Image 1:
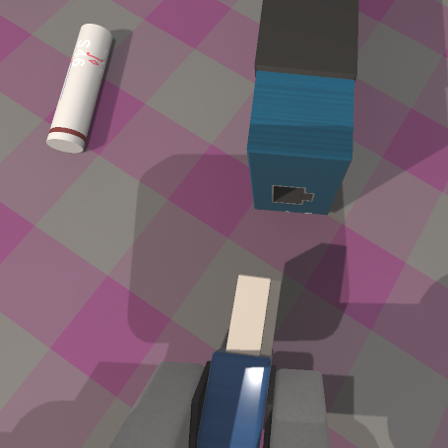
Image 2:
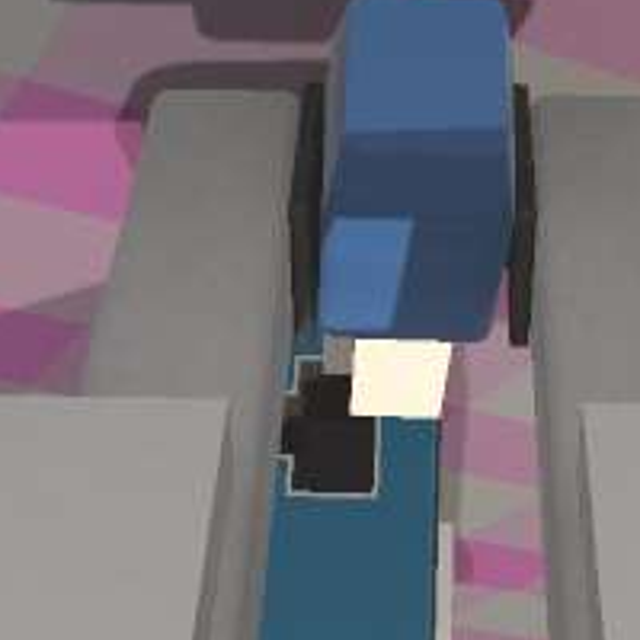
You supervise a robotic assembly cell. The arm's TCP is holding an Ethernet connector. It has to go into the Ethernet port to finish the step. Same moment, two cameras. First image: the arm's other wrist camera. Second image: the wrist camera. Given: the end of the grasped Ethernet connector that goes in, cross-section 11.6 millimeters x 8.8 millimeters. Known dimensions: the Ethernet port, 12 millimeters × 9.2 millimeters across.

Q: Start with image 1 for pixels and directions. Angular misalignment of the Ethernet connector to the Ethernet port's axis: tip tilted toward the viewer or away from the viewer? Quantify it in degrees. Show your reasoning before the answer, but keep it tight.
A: If it were straight, the Ethernet connector would be seen about 82° from end-on
It's seen about 86° from end-on
Its back end leans 86 - 82 = 4° away from the viewer, so its tip points toward the viewer
=> 4 deg toward
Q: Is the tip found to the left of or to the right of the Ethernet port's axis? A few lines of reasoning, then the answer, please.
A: Tip at [256, 278], Ethernet port at [288, 195]
Gap along the axis ≈ 19.8 mm
Pushed straight in, it lands at [265, 192]
Its miss has a component of 23.2 px to the left
Scale that way ≈ 4.23 px/mm
Offset = 23.2 / 4.23 = 5.5 mm
=> Left
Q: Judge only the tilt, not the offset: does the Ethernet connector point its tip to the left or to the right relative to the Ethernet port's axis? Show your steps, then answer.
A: Tip at [256, 278]
30 mm back along its center line: [231, 434]
If it were straight, that would be at [239, 437]
The difference has a component of 8.6 px to the left
At about 5.18 px/mm, that's 8.6 / 5.18 = 1.7 mm
Its back end leans asin(1.7 / 30) = 3° that way, so its tip points to the right
=> Right
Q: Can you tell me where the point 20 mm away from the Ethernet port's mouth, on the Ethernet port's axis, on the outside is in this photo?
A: [281, 281]
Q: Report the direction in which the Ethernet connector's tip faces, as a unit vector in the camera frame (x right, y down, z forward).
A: [0.12, -0.94, 0.33]
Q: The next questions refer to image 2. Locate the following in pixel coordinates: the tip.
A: [396, 347]
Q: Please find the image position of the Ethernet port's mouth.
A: [335, 425]
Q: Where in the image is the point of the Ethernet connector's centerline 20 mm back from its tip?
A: [411, 213]
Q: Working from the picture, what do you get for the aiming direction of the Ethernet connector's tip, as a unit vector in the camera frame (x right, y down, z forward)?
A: [-0.07, 0.54, 0.84]
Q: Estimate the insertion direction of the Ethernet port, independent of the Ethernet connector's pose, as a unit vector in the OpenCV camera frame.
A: [-0.02, 0.48, 0.88]
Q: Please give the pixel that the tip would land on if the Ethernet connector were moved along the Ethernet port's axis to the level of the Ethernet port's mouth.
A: [398, 436]
